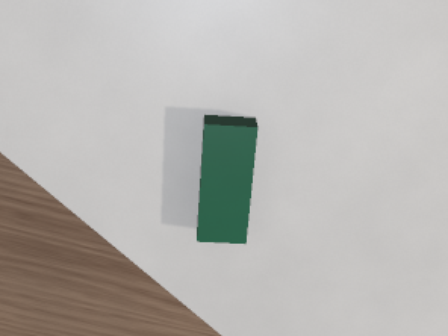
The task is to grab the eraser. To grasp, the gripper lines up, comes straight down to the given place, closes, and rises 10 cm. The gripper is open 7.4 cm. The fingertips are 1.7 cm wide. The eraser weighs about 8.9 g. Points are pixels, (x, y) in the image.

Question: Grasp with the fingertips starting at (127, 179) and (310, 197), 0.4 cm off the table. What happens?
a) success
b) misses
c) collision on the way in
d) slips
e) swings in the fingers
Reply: a
